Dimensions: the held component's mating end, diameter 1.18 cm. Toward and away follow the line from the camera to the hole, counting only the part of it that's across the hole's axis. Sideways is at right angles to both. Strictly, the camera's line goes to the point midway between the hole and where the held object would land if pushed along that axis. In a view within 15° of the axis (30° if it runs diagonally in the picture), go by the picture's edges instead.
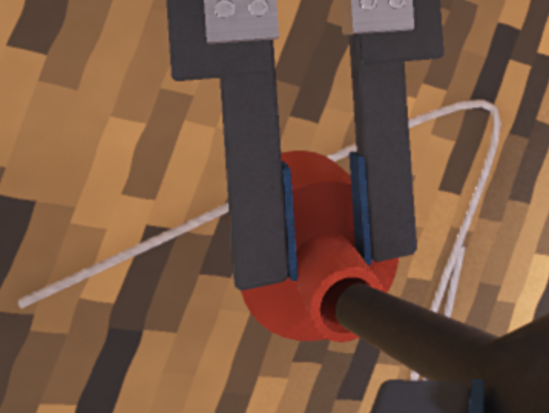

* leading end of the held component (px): (355, 306)
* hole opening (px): (348, 305)
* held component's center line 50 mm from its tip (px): (509, 383)
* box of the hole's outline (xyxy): [320, 276, 375, 333]
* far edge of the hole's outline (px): (361, 327)
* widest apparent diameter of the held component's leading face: 48 px
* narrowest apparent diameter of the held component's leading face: 35 px
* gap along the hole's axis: 15.6 mm
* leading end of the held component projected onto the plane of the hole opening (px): (341, 283)

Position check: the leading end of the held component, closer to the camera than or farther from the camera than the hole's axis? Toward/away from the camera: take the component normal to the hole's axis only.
closer

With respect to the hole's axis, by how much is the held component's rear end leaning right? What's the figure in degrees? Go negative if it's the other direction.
+16

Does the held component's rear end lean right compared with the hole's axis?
yes
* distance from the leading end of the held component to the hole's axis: 5.6 mm
